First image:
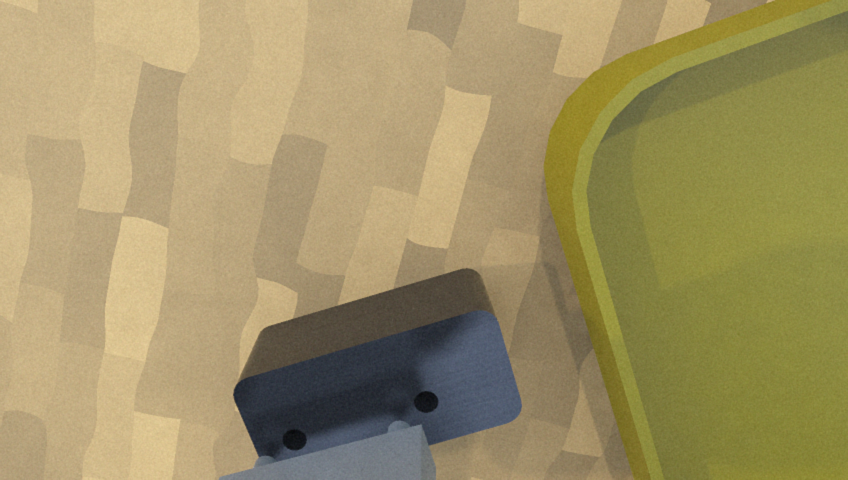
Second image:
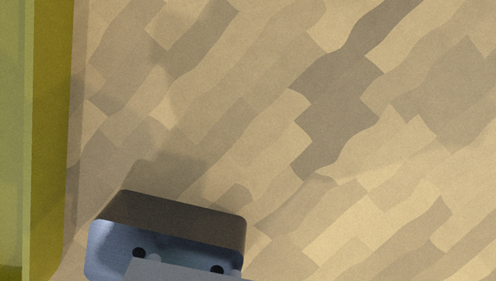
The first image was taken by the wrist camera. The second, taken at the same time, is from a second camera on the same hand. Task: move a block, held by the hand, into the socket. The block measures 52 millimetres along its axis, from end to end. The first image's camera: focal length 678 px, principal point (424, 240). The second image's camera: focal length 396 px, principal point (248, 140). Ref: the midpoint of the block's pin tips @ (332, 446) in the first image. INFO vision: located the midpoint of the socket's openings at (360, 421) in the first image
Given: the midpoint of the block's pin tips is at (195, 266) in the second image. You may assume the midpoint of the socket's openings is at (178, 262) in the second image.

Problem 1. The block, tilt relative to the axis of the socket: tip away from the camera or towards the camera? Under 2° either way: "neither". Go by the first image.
neither
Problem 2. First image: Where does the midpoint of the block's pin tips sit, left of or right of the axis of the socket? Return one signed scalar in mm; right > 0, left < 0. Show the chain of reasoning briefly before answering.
Tip at (332, 446), socket at (360, 421)
Gap along the axis ≈ 2.8 mm
Pushed straight in, it lands at (334, 438)
Its miss has a component of 23.8 px left
Scale that way ≈ 5.27 px/mm
Offset = 23.8 / 5.27 = 4.5 mm
Answer: -4.5
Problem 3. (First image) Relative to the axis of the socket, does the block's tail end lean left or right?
Left
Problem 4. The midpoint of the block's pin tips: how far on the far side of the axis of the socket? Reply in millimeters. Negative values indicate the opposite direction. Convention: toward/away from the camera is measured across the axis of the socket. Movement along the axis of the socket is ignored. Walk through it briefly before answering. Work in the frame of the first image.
The first image: tip at (332, 446), socket at (360, 421)
The second image: tip at (195, 266), socket at (178, 262)
Let g be the gap along the axis, d the offset away from the first image's camera, and s the offset to the right in the first image
s ≈ -4.5 mm
In the first image it looks 4.9 mm out along the axis: 0.53 g + 0.85 d + 0.03 s = 4.9
In the second image it looks -0.5 mm out along the axis: 0.59 g - 0.77 d - 0.24 s = -0.5
Solving: g = 2.8 mm, d = 4.2 mm
Answer: 4.2
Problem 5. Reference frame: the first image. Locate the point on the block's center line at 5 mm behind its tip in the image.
(329, 463)
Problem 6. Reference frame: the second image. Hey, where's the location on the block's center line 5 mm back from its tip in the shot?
(193, 276)
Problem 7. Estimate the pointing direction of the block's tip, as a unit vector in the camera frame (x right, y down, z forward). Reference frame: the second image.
[0.00, -0.30, 0.95]
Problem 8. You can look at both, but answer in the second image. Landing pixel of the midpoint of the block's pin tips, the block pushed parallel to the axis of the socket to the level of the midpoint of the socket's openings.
(196, 261)
